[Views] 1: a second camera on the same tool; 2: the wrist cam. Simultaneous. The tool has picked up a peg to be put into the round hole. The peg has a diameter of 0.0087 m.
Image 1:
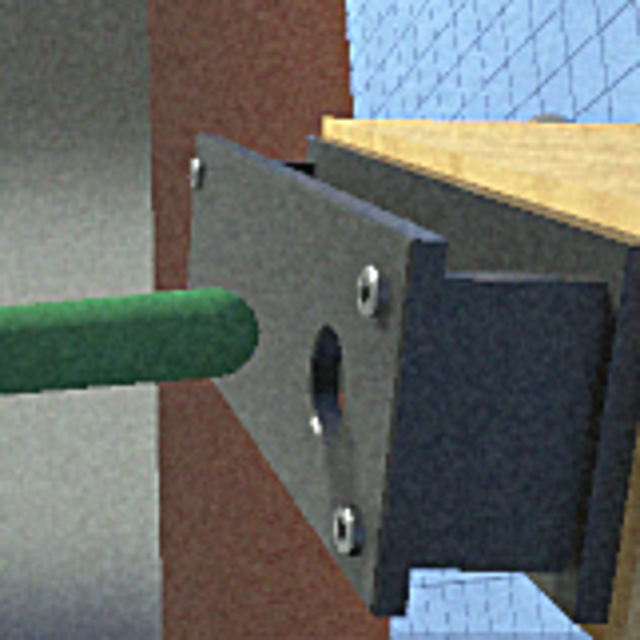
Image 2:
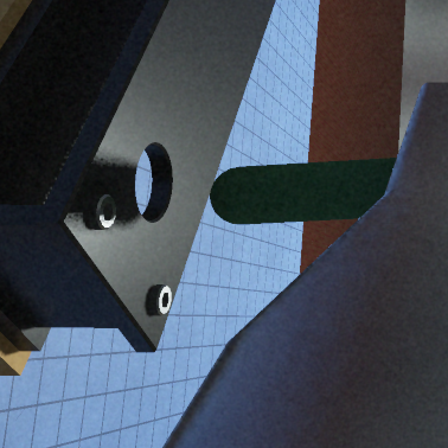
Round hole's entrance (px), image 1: [326, 384]
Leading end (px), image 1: [257, 328]
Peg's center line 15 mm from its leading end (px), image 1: [101, 342]
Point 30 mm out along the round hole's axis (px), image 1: [13, 376]
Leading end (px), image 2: [213, 197]
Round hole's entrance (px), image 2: [154, 182]
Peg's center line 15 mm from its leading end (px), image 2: [311, 191]
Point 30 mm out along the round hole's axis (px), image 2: [363, 184]
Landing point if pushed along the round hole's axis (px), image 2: [169, 196]
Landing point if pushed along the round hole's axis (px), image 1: [326, 330]

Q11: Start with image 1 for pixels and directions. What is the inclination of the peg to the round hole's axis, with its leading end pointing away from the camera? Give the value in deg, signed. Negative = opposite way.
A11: -1

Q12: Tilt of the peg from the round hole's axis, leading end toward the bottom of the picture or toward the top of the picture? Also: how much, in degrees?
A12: 6° up

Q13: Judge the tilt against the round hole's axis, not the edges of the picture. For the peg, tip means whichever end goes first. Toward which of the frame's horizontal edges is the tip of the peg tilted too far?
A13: Toward the top edge

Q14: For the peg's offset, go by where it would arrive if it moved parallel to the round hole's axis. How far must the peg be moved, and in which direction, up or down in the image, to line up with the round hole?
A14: 5 mm down

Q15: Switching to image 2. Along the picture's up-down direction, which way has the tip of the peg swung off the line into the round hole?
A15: Downward

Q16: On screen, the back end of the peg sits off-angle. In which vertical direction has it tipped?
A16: Up
